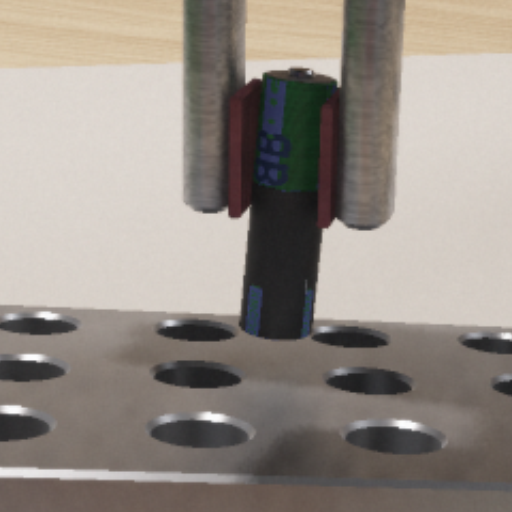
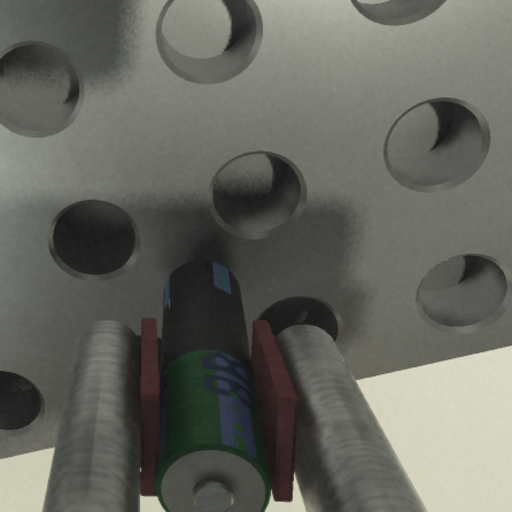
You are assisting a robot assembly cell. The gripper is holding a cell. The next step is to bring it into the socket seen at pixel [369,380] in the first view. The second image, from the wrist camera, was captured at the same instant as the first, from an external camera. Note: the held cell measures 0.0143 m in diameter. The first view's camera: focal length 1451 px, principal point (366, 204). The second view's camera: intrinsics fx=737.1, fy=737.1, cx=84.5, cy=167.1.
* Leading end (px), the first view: (275, 329)
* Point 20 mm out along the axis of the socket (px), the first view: (377, 276)
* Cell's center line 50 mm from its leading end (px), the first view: (300, 76)
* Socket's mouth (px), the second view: (93, 241)
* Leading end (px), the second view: (201, 293)
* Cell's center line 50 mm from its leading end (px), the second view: (212, 491)
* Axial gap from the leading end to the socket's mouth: 0.56 cm
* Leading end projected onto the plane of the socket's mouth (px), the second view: (199, 277)
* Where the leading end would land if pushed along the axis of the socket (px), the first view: (273, 357)
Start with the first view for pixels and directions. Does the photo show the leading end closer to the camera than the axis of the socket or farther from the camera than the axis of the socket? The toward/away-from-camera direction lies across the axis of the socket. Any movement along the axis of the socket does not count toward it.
Farther
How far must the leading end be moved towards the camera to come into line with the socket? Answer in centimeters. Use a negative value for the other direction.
+1.17
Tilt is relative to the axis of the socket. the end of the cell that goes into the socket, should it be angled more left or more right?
right
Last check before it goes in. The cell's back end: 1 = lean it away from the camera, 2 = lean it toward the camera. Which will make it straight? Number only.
1
